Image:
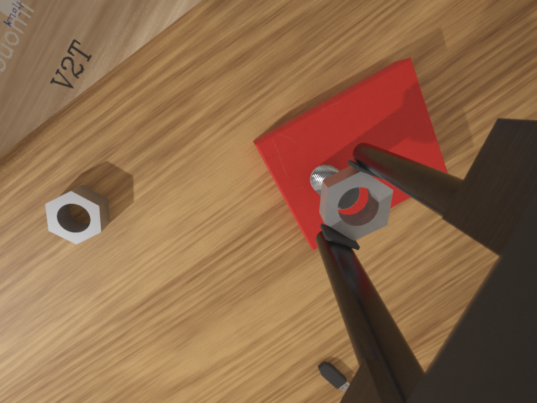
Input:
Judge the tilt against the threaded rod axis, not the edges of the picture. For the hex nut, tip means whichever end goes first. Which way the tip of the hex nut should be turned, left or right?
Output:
It should be turned to the left.

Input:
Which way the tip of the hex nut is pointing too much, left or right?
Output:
It points too much to the right.
